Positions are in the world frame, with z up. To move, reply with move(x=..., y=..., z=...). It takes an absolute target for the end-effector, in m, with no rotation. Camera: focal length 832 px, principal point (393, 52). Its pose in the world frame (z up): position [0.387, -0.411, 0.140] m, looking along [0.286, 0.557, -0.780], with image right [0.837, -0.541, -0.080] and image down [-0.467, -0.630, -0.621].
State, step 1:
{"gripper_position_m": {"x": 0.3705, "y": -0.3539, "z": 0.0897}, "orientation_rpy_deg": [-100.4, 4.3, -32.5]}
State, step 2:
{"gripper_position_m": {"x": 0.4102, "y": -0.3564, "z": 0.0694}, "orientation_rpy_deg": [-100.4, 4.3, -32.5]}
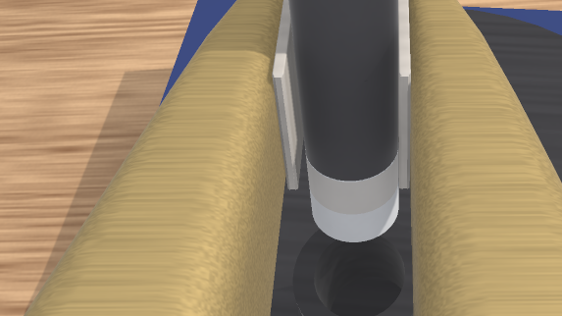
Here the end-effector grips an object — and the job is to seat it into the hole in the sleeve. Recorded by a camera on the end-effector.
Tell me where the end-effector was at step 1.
{"x": 0.3705, "y": -0.3539, "z": 0.0897}
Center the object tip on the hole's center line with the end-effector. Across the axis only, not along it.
move(x=0.4067, y=-0.3623, z=0.0694)
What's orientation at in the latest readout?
[-100.4, 4.3, -32.5]
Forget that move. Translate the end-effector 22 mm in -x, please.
move(x=0.3882, y=-0.3564, z=0.0694)
